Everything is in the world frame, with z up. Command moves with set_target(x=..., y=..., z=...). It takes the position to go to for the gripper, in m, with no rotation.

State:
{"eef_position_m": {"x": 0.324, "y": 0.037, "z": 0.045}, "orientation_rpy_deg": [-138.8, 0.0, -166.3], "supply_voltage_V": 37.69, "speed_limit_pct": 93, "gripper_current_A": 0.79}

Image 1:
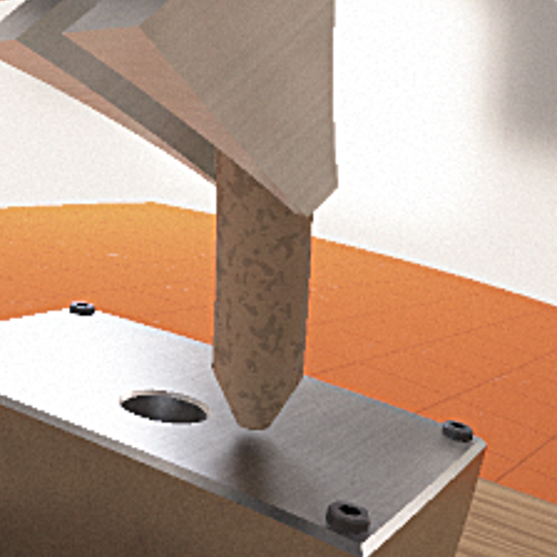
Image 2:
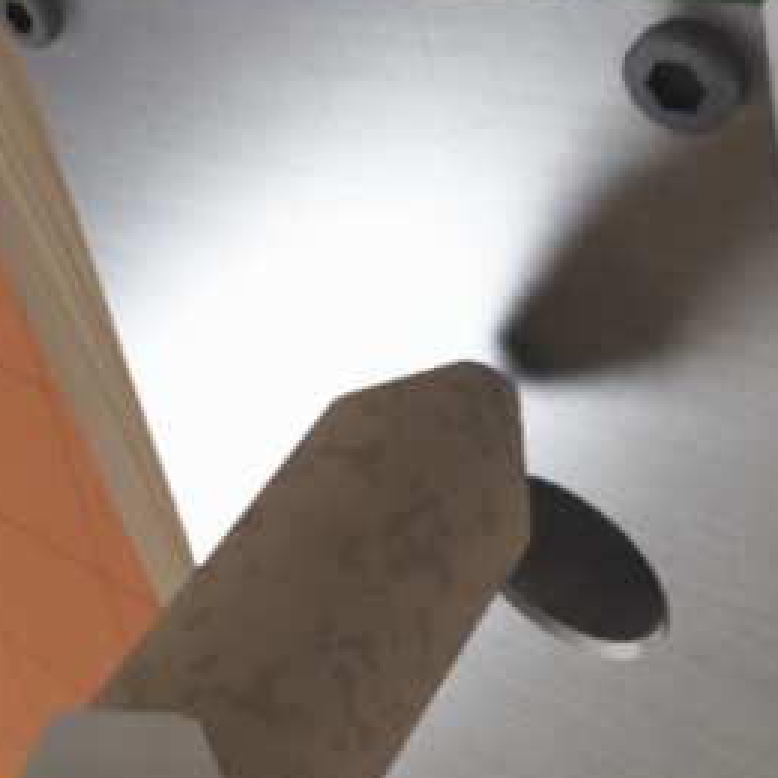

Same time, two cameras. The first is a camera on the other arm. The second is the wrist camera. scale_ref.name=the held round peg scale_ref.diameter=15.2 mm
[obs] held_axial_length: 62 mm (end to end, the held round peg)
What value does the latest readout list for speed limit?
93%
